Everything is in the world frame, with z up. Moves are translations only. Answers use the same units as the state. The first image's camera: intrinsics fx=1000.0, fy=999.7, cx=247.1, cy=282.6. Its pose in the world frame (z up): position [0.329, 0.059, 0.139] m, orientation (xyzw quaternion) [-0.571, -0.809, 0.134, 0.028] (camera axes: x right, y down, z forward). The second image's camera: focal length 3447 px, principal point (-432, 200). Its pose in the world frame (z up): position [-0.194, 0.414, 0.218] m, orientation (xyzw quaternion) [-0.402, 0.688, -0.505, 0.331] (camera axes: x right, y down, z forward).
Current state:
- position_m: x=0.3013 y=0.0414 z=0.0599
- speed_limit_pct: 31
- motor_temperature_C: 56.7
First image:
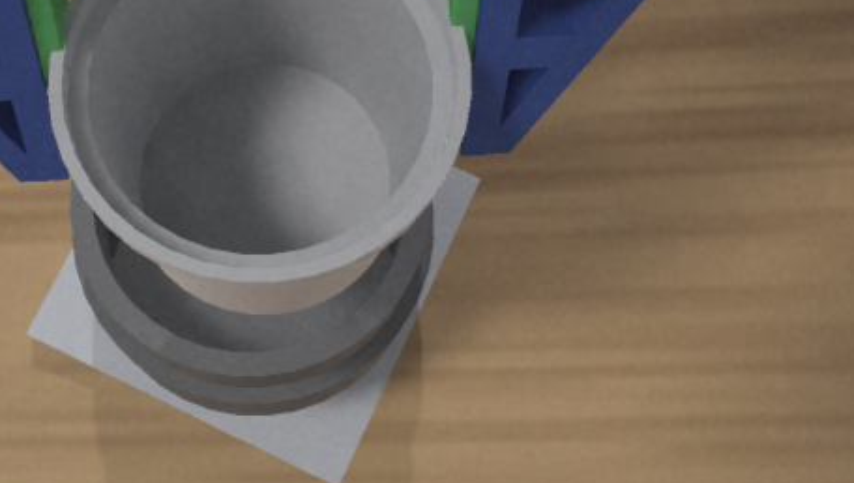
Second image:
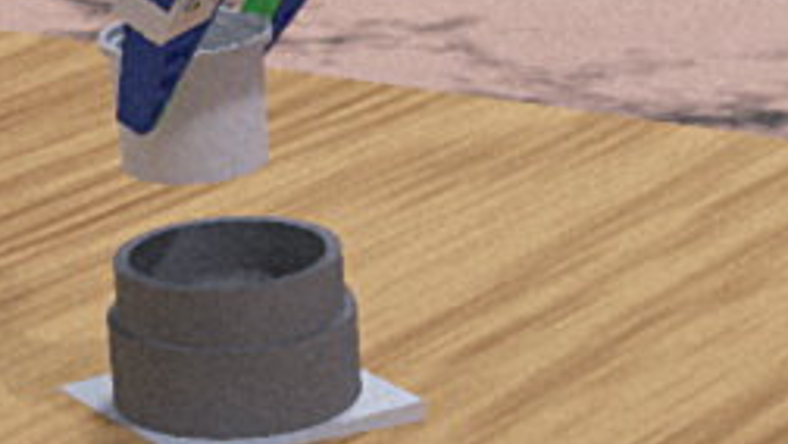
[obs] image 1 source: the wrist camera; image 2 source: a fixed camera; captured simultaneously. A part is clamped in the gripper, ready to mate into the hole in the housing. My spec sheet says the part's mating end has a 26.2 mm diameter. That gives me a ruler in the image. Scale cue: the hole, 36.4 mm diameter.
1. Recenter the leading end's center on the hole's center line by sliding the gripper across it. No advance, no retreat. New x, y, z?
x=0.2981 y=0.0380 z=0.0602
